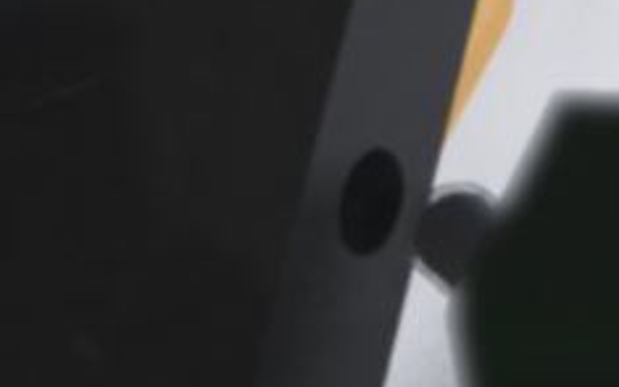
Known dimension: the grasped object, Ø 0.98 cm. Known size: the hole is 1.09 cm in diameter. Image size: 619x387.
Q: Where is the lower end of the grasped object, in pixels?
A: x=446, y=223

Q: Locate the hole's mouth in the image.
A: x=372, y=201

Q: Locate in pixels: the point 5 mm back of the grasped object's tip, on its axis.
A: x=472, y=245

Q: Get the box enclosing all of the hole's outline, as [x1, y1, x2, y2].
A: [338, 147, 403, 256]

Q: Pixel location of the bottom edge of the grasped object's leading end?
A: x=428, y=265

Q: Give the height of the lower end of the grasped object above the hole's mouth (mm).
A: 9

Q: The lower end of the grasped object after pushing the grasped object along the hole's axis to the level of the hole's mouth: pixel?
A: x=362, y=211

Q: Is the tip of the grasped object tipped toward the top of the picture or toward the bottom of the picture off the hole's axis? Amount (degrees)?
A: 19 degrees up

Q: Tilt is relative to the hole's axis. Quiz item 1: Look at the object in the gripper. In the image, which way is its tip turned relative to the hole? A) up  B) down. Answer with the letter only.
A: A

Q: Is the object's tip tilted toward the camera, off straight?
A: No.

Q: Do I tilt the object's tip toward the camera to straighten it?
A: Yes.

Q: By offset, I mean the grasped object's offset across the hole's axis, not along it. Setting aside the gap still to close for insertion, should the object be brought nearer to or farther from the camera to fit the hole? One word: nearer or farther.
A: farther

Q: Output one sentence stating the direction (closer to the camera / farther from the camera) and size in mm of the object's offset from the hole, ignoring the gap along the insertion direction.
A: The object is 1 mm closer to the camera.

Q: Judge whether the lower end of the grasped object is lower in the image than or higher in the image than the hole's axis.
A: lower
